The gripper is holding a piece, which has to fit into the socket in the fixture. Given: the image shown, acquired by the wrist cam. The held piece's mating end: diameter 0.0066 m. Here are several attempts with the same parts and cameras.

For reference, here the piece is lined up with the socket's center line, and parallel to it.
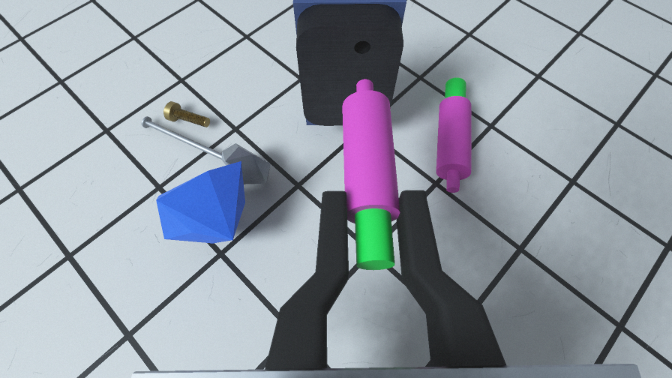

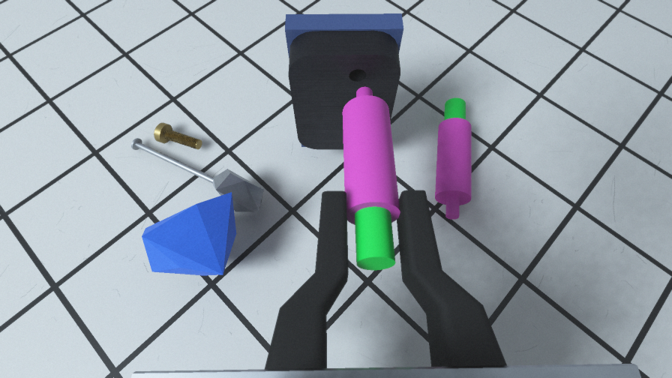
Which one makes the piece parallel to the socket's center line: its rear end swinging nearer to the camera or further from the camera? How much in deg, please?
further, 5°
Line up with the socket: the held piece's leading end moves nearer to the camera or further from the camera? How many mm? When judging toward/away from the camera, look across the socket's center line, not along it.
nearer, 4.6 mm
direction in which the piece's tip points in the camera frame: [-0.01, -0.86, 0.52]

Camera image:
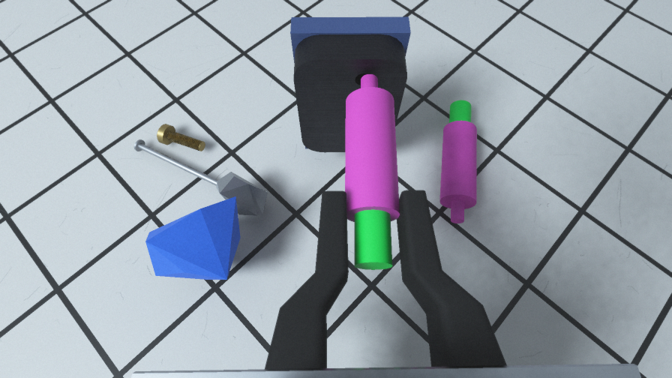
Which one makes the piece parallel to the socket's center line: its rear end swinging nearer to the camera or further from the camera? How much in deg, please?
nearer, 3°
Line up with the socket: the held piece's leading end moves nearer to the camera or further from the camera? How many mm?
further, 2.1 mm
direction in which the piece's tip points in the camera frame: [0.02, -0.92, 0.39]

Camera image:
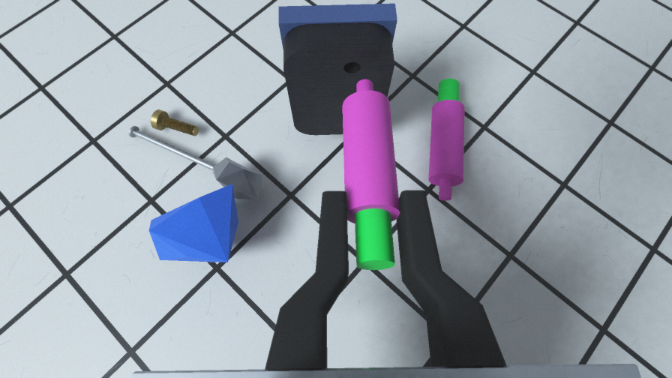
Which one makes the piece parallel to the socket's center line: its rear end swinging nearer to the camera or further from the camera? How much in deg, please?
further, 6°
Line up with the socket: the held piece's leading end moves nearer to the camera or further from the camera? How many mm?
further, 0.3 mm
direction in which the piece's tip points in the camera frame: [-0.01, -0.90, 0.44]

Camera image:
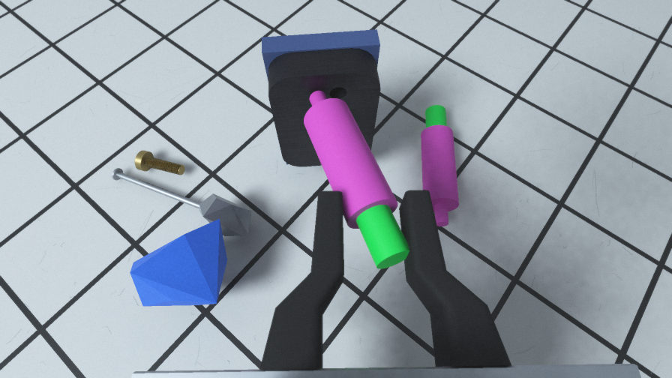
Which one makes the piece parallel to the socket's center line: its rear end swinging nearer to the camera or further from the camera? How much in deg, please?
further, 2°
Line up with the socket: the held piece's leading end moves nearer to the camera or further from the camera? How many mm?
further, 0.7 mm
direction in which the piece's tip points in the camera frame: [-0.35, -0.81, 0.46]

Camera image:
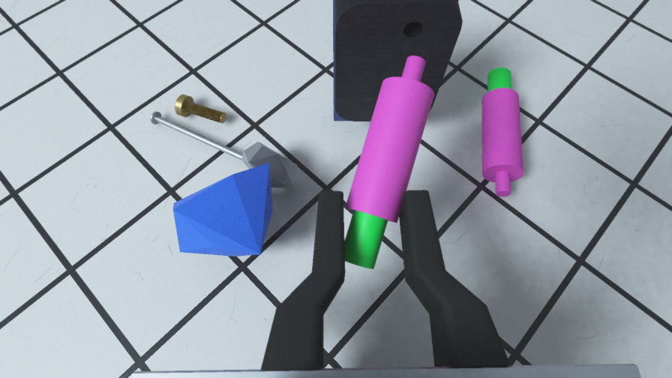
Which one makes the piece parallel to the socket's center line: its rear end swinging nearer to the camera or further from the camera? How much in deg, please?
nearer, 16°
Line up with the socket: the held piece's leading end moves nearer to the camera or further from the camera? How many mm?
nearer, 1.4 mm
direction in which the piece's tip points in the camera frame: [0.29, -0.96, 0.07]

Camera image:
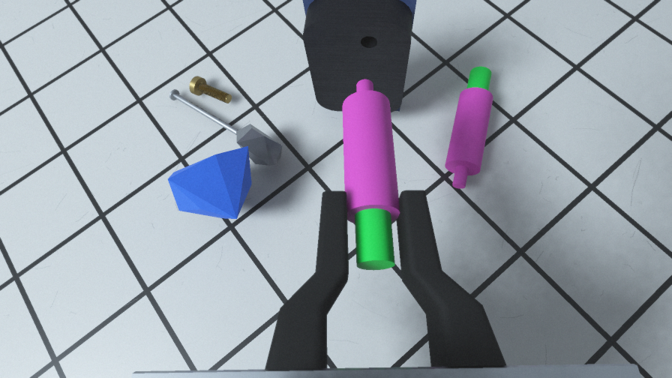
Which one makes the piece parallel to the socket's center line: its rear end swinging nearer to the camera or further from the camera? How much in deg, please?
further, 7°
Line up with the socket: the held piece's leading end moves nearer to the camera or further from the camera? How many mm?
0.0 mm
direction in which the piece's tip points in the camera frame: [-0.01, -0.90, 0.44]
